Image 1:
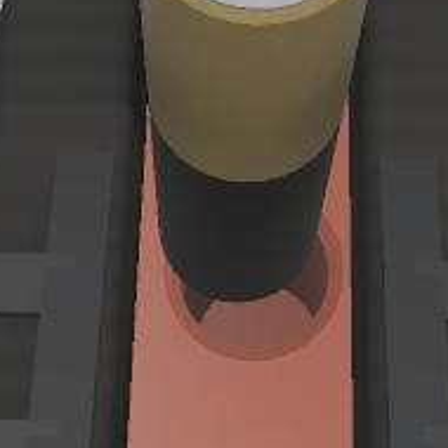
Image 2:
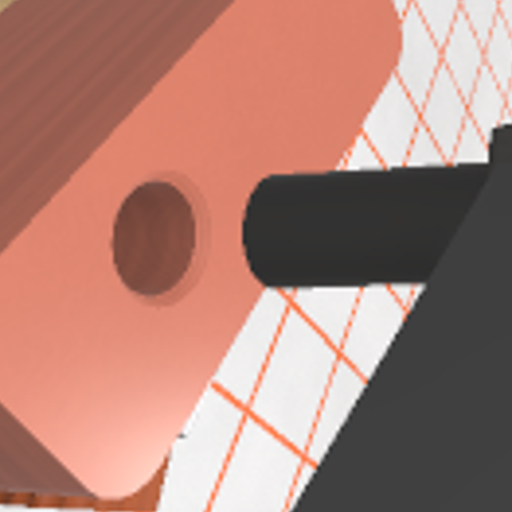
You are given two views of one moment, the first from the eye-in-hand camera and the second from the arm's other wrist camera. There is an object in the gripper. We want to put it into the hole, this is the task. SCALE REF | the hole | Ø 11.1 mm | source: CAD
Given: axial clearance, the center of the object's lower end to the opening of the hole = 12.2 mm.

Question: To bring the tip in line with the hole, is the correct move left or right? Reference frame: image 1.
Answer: right
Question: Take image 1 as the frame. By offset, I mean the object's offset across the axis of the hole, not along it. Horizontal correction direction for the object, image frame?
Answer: right
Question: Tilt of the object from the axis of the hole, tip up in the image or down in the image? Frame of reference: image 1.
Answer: down
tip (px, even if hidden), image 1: (237, 225)
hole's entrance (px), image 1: (253, 268)
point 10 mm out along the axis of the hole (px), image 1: (252, 235)
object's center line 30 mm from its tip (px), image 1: (249, 41)
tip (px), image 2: (272, 231)
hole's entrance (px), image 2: (165, 238)
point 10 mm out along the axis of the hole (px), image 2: (256, 237)
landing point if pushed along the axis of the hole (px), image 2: (159, 232)
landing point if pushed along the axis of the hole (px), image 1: (241, 267)
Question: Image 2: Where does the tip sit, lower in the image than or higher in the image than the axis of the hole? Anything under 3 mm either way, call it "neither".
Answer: neither
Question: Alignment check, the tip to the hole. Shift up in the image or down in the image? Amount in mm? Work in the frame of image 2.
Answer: down, 0.5 mm
